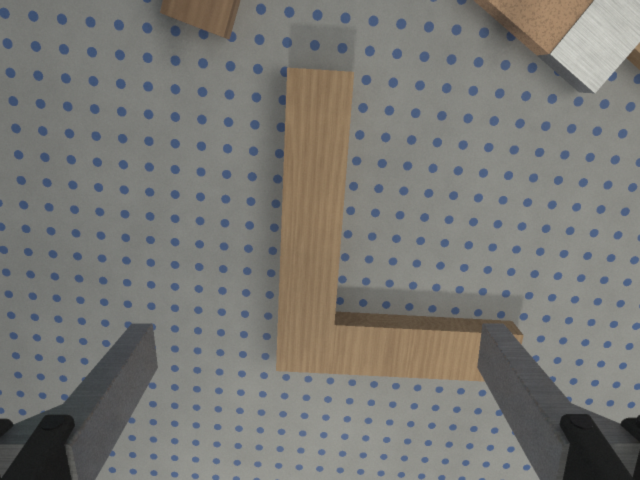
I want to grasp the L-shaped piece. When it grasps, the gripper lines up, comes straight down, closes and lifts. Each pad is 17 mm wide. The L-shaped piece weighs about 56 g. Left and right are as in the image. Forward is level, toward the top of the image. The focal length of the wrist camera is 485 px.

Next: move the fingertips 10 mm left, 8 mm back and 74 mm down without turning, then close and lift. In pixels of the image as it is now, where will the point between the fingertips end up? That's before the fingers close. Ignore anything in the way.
(296, 281)

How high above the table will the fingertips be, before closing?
9 mm

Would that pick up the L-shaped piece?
Yes.

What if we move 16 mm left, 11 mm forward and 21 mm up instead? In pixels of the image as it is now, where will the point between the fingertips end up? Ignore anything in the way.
(259, 351)

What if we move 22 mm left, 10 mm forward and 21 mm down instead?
(256, 293)

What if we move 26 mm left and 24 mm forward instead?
(234, 279)

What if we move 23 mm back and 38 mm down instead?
(317, 347)

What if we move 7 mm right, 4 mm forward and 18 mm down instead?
(337, 310)

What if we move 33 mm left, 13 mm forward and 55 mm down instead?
(239, 252)

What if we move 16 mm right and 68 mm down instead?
(353, 269)
